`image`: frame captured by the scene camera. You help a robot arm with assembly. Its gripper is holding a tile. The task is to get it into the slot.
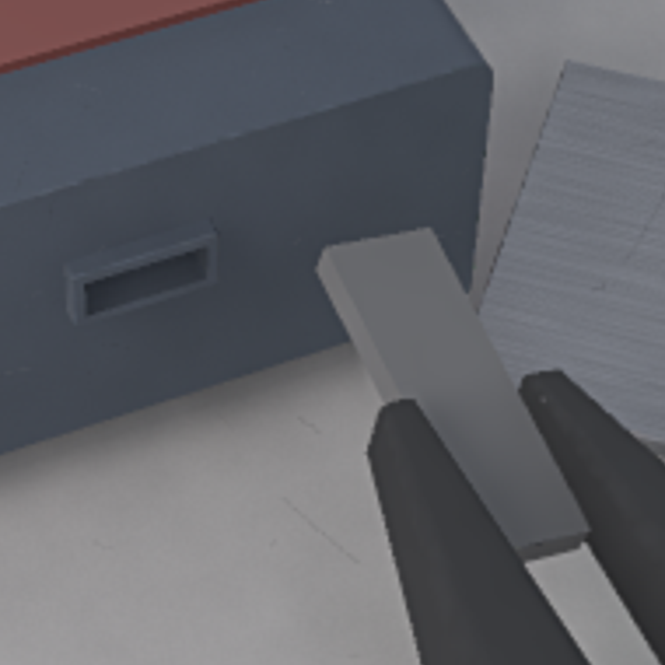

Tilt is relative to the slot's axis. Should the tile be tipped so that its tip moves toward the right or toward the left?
Its tip should move toward the left.
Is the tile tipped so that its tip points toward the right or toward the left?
Its tip points toward the right.
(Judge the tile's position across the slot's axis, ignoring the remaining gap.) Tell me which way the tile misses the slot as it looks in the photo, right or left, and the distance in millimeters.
Right, 36 millimeters
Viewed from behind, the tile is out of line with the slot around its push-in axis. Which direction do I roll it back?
Counterclockwise
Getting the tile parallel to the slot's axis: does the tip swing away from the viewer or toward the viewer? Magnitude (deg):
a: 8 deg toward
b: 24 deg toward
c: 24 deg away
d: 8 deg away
d
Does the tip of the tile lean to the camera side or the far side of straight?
It leans to the camera side, by 8°.
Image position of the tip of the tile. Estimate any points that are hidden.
(373, 247)
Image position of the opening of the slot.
(147, 281)
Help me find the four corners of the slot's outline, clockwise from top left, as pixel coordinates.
(84, 284), (208, 245), (209, 278), (86, 316)
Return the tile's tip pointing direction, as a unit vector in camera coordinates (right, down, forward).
[-0.40, -0.85, 0.33]
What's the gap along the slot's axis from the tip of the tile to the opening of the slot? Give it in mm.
11 mm
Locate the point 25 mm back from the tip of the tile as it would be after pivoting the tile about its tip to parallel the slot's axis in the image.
(436, 348)
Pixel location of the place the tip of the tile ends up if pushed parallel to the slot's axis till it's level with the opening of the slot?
(347, 206)
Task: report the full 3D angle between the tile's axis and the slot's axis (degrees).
9
